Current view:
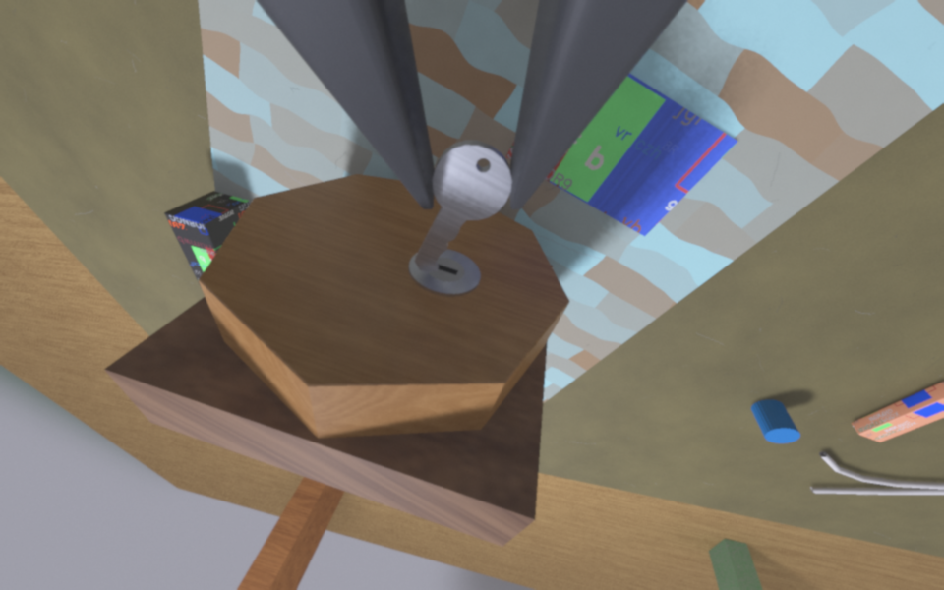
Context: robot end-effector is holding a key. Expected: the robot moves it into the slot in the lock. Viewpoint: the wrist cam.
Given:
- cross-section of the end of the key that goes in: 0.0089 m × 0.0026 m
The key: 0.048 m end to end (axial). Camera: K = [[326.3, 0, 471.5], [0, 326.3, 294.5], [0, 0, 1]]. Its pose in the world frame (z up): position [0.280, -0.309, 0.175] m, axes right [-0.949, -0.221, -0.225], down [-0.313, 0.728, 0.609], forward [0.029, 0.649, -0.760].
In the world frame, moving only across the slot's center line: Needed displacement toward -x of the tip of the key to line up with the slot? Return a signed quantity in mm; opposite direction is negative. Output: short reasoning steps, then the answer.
Move to the right ≈ 7.9 mm, along [-0.98, 0.00, -0.20]
Move away from the viewer ≈ 5.2 mm, along [0.20, 0.00, -0.98]
x: 7.9 × -0.98 + 5.2 × 0.2 = -6.7 mm
Final answer: 6.7
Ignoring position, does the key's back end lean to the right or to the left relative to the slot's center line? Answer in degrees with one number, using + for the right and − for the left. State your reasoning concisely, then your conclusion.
Tip at (423, 269)
30 mm back along its center line: (460, 203)
If it were straight, that would be at (436, 191)
The difference has a component of 26.4 px to the right
At about 3.33 px/mm, that's 26.4 / 3.33 = 7.9 mm
Its back end leans asin(7.9 / 30) = 15° that way, so its tip points to the left
Final answer: 15
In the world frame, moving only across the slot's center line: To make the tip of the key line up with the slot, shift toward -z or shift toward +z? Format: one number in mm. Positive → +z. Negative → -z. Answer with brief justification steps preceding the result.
Move to the right ≈ 7.9 mm, along [-0.98, 0.00, -0.20]
Move away from the viewer ≈ 5.2 mm, along [0.20, 0.00, -0.98]
z: 7.9 × -0.2 + 5.2 × -0.98 = -6.7 mm
Final answer: -6.7
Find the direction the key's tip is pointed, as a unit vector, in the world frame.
[0.27, 0.96, 0.00]
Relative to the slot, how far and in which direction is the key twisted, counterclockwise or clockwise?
It's twisted 13° counterclockwise.
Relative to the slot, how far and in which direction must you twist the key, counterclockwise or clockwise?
Twist it 13° clockwise.
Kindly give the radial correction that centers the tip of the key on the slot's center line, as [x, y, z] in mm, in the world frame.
[-6.7, 0.0, -6.7]
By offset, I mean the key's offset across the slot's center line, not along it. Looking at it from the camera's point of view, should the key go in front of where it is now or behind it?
behind
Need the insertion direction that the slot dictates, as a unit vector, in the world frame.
[0.00, 1.00, 0.00]
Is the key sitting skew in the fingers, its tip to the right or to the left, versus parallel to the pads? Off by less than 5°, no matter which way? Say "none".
Left
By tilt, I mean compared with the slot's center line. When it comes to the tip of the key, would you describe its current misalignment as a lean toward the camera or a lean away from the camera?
Away
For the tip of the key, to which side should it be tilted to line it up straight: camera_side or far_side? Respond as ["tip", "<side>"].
["tip", "camera_side"]
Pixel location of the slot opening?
(445, 269)
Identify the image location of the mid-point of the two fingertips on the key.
(471, 189)
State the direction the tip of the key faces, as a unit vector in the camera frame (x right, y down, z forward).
[-0.47, 0.62, 0.63]
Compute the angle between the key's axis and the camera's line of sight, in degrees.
50°
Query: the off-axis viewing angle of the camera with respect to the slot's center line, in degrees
53°
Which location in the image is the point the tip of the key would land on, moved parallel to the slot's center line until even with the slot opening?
(422, 273)
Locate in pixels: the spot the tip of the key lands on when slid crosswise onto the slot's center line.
(446, 265)
